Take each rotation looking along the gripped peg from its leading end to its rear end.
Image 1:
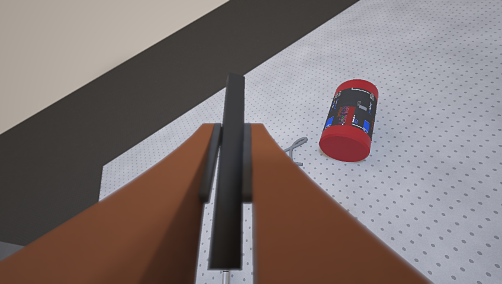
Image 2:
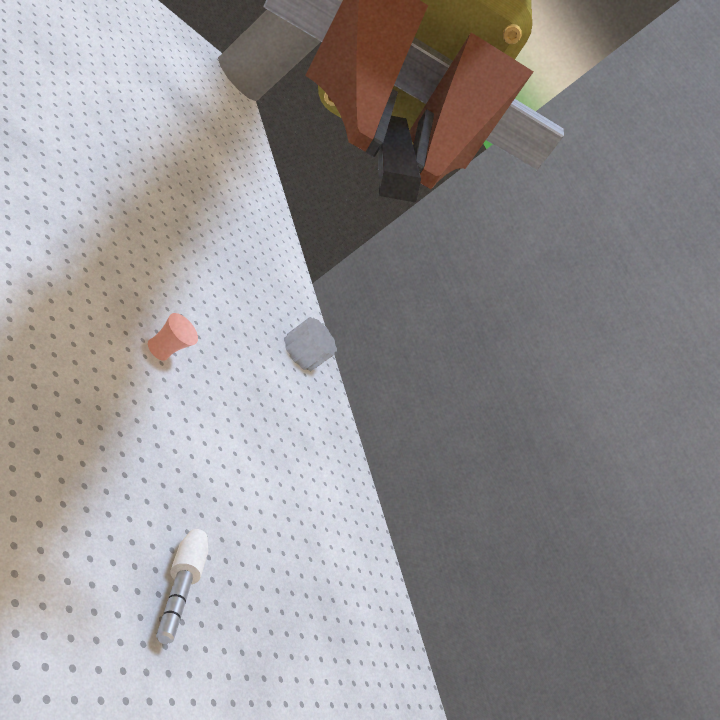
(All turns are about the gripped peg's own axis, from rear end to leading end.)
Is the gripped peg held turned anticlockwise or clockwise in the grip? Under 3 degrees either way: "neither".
Anticlockwise
